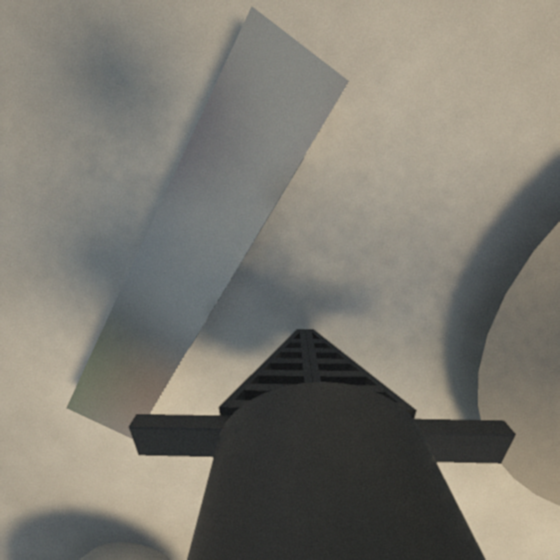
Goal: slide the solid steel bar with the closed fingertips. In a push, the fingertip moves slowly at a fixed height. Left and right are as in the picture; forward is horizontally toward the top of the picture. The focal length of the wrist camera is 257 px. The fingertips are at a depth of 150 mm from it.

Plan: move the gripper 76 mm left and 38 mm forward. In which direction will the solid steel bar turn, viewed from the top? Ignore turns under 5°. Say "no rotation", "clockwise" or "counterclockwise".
clockwise

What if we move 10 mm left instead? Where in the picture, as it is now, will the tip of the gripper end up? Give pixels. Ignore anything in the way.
(287, 334)
